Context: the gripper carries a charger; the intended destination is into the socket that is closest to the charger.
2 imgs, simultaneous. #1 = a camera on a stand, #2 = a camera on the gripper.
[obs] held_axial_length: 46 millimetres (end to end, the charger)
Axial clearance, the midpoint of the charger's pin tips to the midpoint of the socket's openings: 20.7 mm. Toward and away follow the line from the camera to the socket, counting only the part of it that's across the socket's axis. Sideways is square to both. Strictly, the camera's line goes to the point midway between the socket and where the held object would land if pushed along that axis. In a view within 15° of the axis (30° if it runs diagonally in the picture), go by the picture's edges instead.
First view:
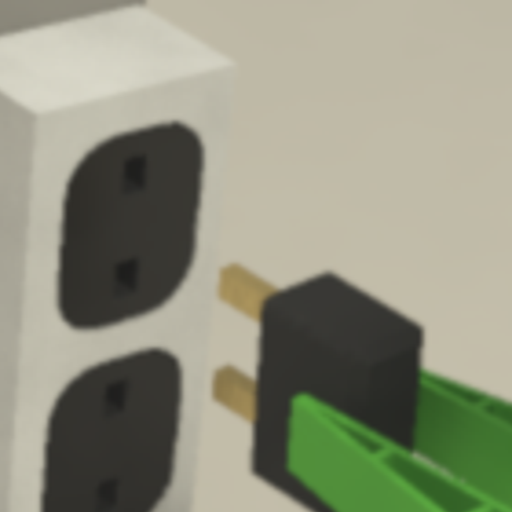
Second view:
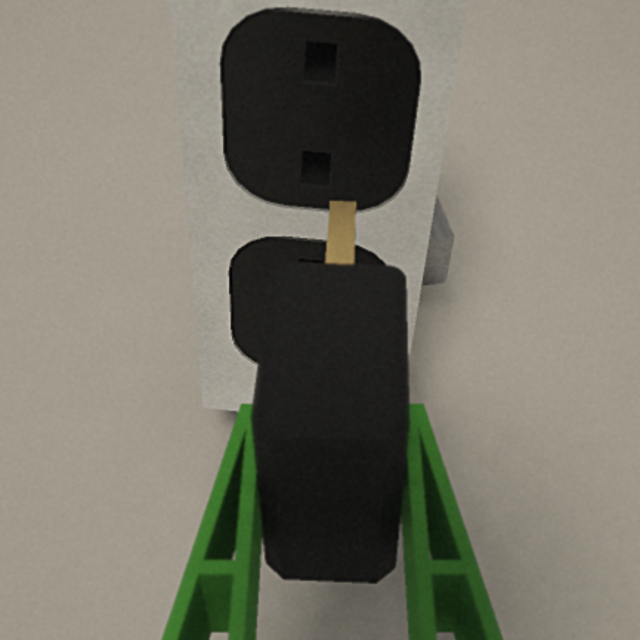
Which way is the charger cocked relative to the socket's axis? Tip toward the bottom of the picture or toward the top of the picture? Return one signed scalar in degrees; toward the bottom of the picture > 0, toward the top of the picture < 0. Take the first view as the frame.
2
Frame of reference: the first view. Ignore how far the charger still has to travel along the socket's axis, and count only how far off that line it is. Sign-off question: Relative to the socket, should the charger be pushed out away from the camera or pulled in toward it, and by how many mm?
In toward the camera, 13.9 mm
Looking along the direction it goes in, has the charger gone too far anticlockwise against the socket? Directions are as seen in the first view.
Yes
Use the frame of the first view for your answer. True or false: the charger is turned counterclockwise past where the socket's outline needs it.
True
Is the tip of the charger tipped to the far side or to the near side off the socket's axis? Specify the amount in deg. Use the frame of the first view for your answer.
2° to the near side
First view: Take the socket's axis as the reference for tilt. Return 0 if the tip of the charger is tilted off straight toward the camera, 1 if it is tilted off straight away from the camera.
0
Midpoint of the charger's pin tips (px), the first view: (221, 330)
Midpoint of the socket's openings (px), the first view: (131, 227)
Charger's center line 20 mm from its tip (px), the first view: (293, 374)
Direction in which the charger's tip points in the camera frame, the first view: [-0.72, -0.41, 0.56]
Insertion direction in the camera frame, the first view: [-0.69, -0.43, 0.59]
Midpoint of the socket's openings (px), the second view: (318, 119)
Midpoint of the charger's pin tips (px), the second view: (342, 265)
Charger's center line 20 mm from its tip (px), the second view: (337, 360)
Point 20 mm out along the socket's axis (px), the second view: (304, 193)
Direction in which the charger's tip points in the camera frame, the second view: [0.04, -0.67, 0.74]
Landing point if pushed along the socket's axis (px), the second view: (351, 185)
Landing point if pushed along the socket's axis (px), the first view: (153, 283)
